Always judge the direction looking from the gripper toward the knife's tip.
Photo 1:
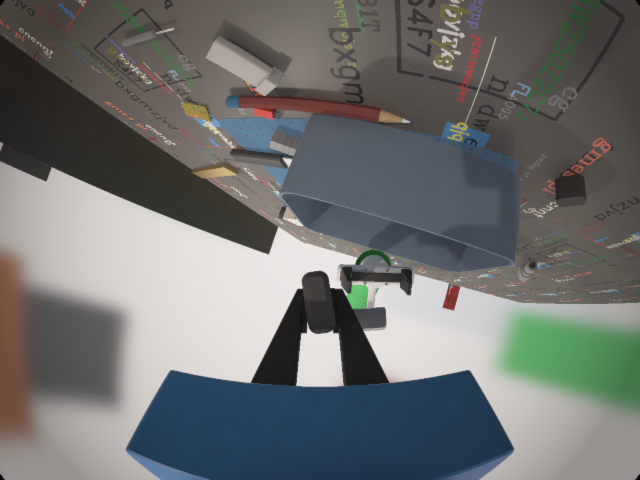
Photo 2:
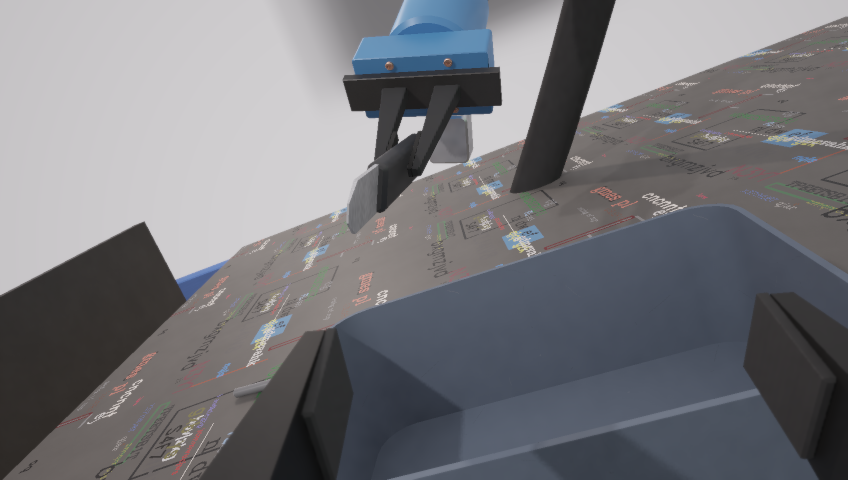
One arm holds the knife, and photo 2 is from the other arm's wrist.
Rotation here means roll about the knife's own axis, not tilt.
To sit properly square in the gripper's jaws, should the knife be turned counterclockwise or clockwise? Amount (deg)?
Clockwise, 8°
